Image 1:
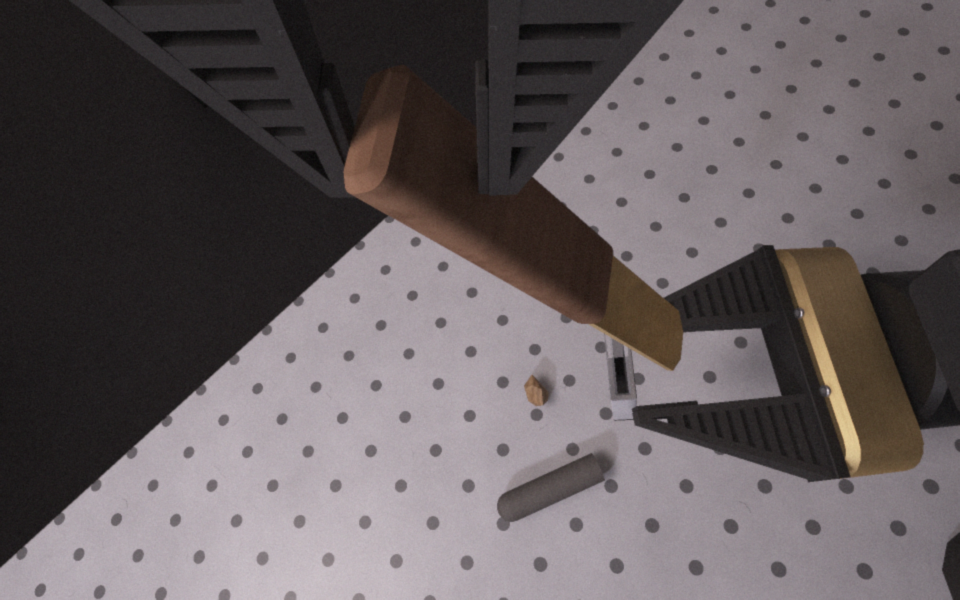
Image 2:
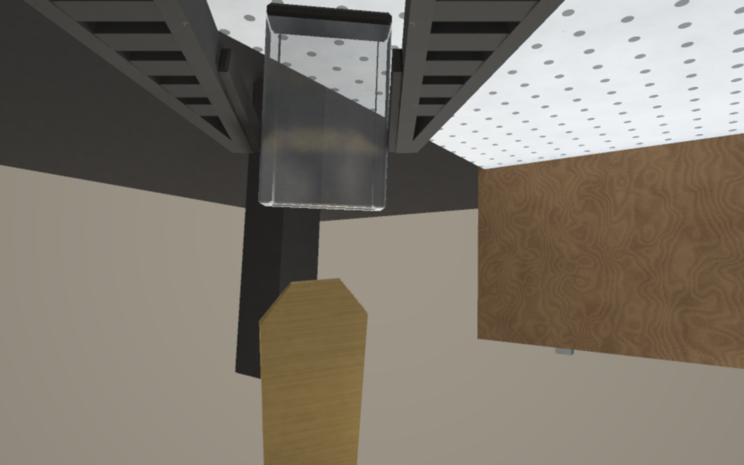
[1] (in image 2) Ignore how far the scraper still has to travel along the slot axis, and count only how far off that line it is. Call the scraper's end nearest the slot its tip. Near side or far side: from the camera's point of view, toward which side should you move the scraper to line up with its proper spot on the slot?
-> Far side

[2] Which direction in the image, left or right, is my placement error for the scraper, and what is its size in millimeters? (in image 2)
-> Left, 1 mm

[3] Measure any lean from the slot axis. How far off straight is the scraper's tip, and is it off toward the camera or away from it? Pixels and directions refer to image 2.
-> 22°, toward the camera

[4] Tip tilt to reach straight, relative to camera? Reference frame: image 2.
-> 22° away from the camera.

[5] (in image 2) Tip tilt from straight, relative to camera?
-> 22° toward the camera.
